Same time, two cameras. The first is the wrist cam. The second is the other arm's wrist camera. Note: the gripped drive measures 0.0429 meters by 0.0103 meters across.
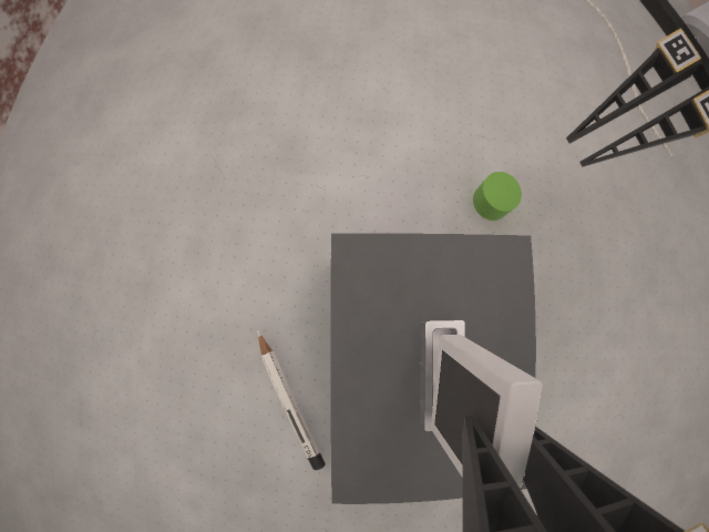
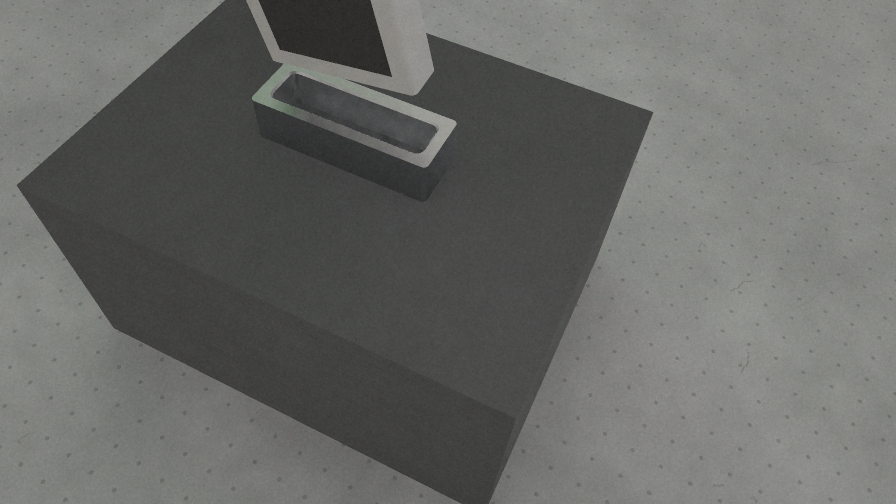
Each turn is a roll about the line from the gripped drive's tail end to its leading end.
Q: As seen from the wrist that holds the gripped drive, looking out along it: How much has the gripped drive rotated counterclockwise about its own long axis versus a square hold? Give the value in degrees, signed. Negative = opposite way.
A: -3
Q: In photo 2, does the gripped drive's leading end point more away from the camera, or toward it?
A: Away
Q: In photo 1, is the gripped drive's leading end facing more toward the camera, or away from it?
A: Away
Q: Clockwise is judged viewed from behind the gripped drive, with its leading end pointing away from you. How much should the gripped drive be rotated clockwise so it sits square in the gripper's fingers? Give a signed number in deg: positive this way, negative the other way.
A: -3
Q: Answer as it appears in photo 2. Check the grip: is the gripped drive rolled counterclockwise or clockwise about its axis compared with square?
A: Clockwise
